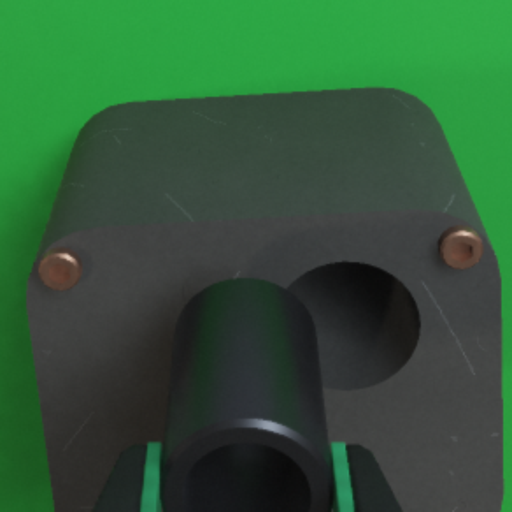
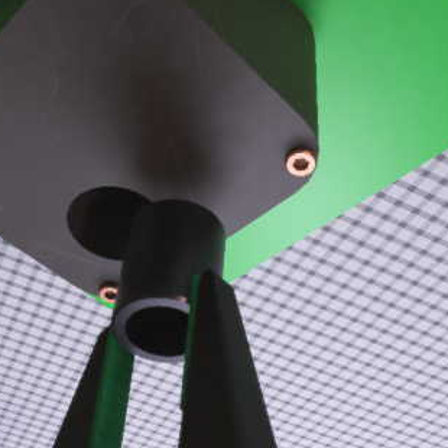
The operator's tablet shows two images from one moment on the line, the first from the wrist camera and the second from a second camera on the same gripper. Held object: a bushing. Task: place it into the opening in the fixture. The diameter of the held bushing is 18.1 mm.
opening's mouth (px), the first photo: [346, 327]
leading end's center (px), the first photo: [245, 341]
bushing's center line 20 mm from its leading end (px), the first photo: [246, 471]
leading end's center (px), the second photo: [177, 236]
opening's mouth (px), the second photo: [116, 225]
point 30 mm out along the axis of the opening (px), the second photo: [91, 342]
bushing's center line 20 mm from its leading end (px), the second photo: [166, 318]
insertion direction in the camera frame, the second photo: [0.09, -0.77, 0.63]
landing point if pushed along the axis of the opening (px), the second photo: [181, 206]
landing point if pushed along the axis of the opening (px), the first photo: [244, 298]
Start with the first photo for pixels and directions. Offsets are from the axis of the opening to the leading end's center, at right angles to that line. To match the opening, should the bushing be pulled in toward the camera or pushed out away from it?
Pushed out
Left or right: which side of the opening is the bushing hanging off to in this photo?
left
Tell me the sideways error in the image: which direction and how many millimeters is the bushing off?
Left, 13 mm
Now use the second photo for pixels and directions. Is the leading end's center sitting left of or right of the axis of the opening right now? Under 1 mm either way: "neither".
right
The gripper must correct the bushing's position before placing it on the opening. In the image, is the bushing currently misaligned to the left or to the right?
To the right
